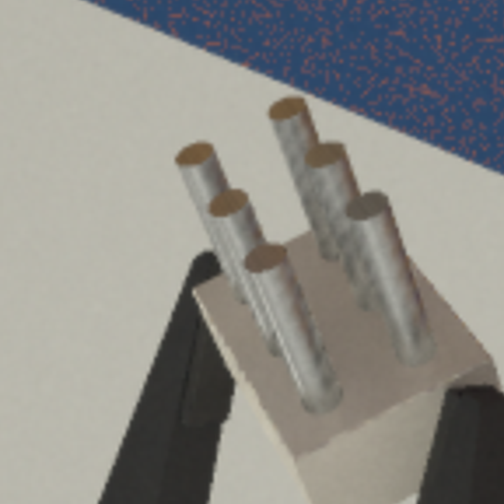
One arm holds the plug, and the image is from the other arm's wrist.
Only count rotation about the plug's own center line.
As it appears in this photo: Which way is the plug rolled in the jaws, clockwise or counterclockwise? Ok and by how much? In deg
Clockwise, 19°

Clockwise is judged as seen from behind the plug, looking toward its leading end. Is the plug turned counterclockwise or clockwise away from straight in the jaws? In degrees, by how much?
Counterclockwise, 19°

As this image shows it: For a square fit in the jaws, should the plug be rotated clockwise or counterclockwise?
Counterclockwise
